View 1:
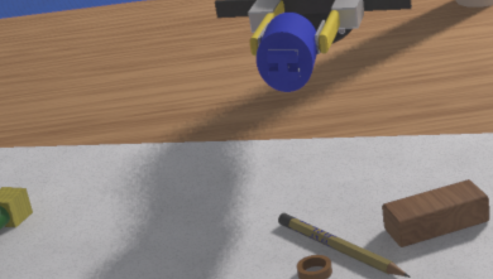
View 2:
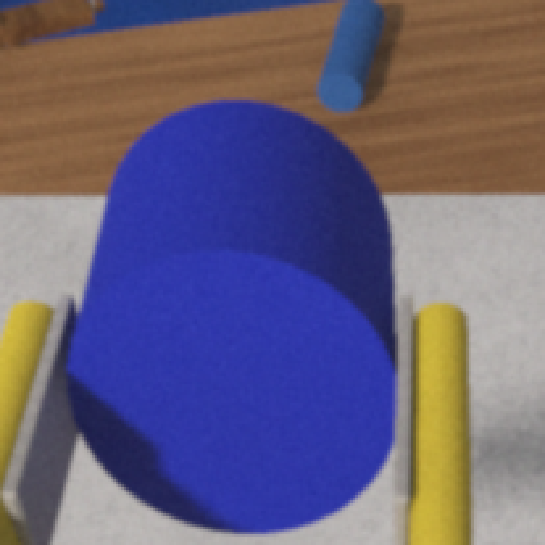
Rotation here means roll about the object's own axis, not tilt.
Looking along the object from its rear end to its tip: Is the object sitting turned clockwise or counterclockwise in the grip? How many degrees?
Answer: counterclockwise, 4°

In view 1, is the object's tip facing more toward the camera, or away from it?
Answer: toward

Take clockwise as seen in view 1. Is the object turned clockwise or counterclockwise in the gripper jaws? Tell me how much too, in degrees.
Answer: clockwise, 4°

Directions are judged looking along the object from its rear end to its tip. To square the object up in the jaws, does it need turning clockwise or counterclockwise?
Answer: clockwise

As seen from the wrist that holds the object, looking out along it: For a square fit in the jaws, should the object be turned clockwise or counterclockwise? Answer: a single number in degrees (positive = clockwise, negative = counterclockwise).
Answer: 4
